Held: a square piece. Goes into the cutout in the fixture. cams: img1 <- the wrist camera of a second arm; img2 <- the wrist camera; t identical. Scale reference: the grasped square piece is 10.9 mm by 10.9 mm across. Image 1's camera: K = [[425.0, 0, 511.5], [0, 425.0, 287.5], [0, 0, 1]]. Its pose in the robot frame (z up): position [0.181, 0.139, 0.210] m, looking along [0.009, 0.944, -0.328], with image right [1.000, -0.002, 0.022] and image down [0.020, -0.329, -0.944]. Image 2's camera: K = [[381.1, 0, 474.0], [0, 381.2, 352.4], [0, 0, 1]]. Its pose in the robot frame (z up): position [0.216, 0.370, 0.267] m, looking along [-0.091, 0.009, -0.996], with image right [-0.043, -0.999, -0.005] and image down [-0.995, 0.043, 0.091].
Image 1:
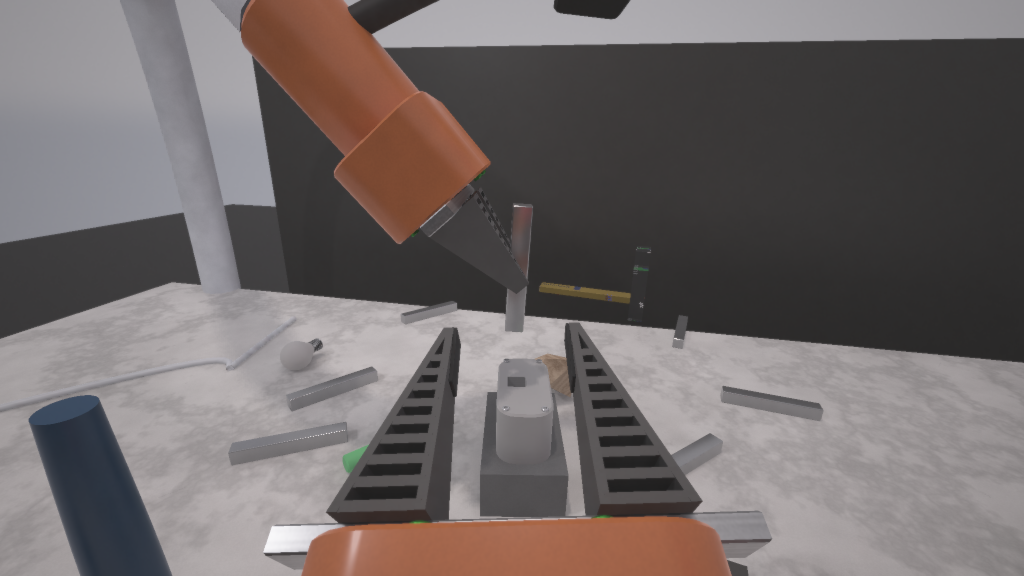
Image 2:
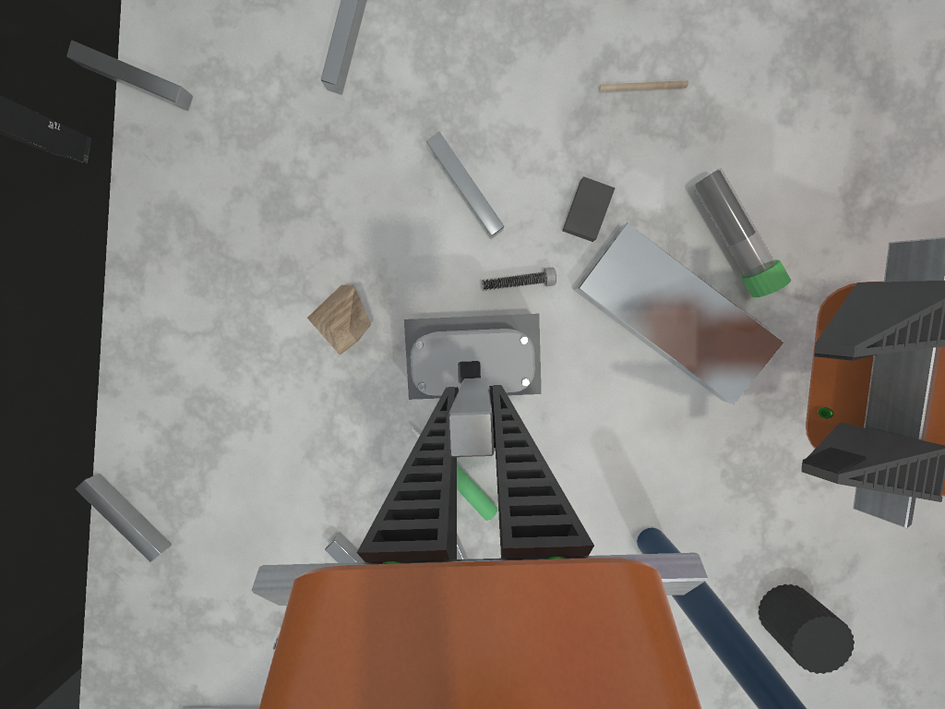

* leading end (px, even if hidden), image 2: [476, 390]

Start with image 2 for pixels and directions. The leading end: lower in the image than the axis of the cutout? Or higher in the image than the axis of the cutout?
lower
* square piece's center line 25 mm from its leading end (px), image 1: [516, 288]
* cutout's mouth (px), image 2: [469, 372]
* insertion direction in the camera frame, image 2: [0.00, -0.09, 1.00]
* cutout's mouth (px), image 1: [516, 381]

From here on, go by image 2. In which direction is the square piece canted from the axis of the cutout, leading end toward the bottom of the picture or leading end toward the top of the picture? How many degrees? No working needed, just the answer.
2° down

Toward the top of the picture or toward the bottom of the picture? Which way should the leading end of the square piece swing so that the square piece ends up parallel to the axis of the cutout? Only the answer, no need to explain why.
up
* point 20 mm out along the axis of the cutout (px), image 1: [517, 353]
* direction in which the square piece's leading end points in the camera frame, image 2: [0.02, -0.05, 1.00]
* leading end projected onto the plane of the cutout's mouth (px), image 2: [476, 376]
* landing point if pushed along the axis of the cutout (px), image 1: [512, 384]
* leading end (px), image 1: [513, 328]
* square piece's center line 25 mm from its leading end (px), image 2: [474, 400]

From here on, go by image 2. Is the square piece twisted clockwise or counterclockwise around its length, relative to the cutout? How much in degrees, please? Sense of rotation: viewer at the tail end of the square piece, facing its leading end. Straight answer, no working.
0°
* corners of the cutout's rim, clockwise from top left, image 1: [507, 376], [525, 376], [526, 386], [507, 386]

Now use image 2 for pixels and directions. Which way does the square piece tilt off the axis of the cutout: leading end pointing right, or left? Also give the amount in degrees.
1° right

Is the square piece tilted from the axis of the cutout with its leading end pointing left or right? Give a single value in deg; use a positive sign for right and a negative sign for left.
1
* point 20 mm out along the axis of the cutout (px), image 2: [468, 378]

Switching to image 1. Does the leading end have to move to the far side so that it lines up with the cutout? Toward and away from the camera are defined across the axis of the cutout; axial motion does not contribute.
yes
